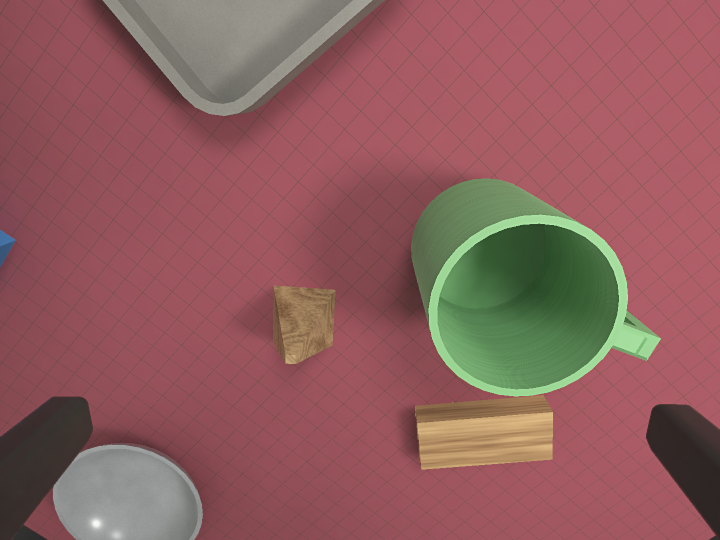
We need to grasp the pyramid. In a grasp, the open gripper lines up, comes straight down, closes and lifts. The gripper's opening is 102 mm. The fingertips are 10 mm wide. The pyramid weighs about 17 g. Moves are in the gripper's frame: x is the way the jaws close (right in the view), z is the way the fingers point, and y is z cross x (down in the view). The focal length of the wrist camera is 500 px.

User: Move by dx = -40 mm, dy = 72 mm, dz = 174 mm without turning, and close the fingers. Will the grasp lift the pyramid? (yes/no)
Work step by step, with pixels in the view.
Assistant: Open fingertips: (204, 337) and (386, 339)
Their height above the table: 28 mm
Way in: clear.
The fingers overlap it by 26 mm from their tips.
Width at the pads: 20 mm
Once gripped, the pads press on it about 15° from head-on.
Weight: about 17 g
Center of mass: (300, 327), 2 mm horizontally from the middle of where it's gripped
The pads can hold that.
Answer: yes

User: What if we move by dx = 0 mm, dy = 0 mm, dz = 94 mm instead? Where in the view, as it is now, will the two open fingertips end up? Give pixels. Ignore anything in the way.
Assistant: (227, 260) and (510, 262)

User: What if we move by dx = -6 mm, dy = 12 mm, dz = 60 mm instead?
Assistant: (181, 332) and (517, 335)

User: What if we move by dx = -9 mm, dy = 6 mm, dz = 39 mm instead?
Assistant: (139, 346) and (530, 350)

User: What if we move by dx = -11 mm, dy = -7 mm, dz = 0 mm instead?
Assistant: (25, 383) and (595, 390)

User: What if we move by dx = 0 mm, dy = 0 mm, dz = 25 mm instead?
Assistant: (147, 350) and (589, 355)

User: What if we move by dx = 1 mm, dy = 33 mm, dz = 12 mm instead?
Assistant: (149, 510) and (599, 517)

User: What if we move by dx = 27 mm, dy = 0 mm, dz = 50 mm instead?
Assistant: (280, 309) and (650, 312)

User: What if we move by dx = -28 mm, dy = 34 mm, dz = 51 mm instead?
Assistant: (107, 407) and (443, 412)
